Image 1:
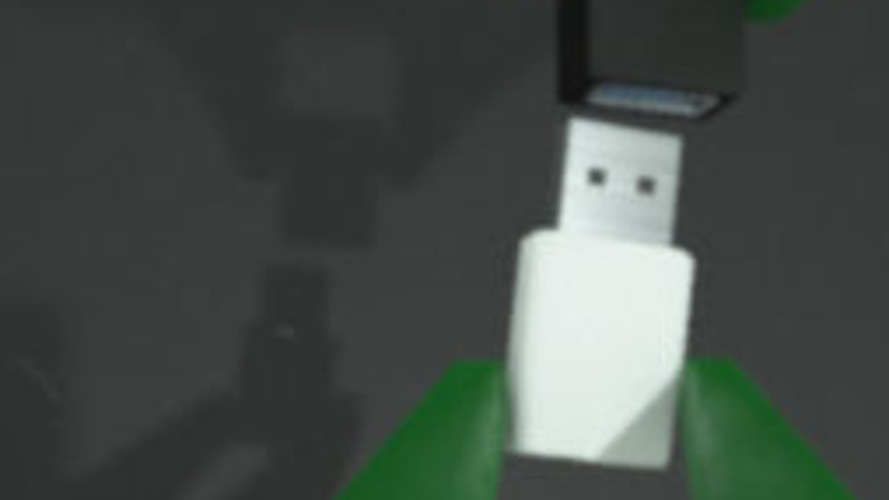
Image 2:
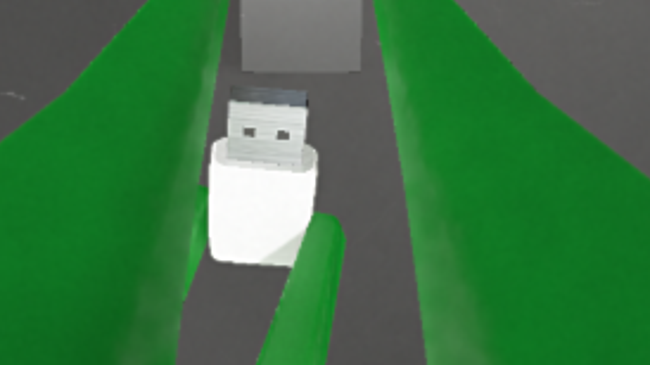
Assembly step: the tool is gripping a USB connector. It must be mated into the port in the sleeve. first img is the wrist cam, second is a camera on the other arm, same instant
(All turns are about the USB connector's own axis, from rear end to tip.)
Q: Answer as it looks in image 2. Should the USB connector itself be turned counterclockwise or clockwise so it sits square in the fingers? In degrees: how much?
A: Clockwise, 18 degrees
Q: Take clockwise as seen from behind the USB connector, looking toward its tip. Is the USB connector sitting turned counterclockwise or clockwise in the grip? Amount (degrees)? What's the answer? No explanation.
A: Clockwise, 18 degrees
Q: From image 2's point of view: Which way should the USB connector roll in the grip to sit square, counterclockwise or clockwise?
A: Clockwise
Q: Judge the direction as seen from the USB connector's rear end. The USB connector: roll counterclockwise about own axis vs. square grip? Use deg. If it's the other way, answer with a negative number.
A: -18
